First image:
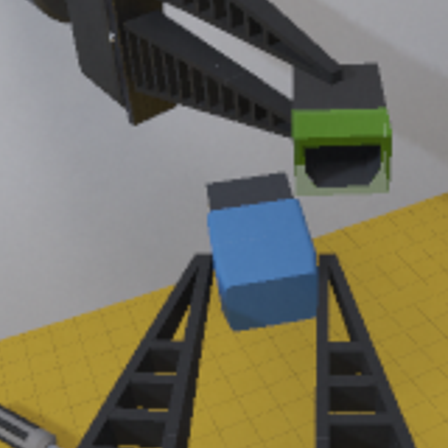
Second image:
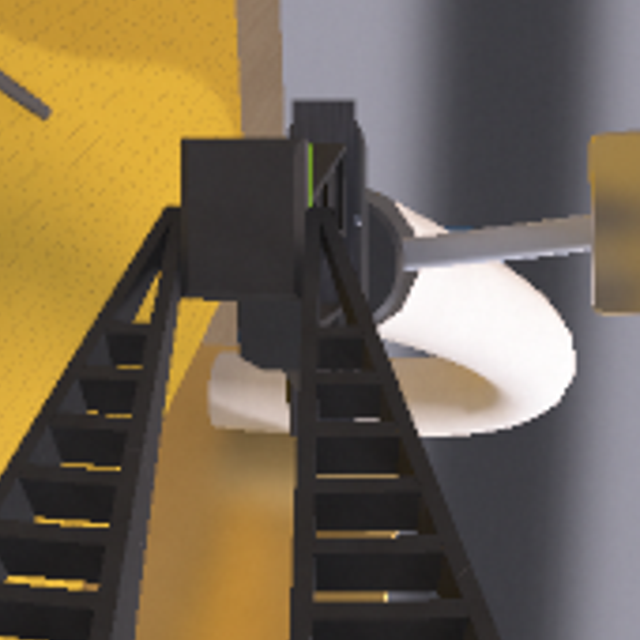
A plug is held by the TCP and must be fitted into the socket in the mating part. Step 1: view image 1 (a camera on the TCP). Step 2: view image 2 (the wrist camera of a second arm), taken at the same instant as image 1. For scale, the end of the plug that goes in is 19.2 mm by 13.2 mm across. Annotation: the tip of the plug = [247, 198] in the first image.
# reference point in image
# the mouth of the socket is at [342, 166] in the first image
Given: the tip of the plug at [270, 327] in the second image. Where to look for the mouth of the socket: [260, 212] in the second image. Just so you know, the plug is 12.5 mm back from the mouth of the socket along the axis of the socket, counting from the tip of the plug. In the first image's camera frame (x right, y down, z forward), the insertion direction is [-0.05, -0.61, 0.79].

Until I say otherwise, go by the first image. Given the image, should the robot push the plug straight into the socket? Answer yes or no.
No. Swing the plug's back end 11 deg left, pivoting on its leading end. Shift the plug 23.8 mm right. Then slide it straight in.
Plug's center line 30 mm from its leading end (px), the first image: [269, 286]
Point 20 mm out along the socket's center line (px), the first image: [347, 218]
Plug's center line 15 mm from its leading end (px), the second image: [275, 305]
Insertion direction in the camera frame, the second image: [0.00, -0.11, -0.99]
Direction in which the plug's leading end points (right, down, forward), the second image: [0.00, 0.08, -1.00]
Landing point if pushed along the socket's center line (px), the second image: [266, 337]
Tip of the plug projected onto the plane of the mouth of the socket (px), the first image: [249, 166]
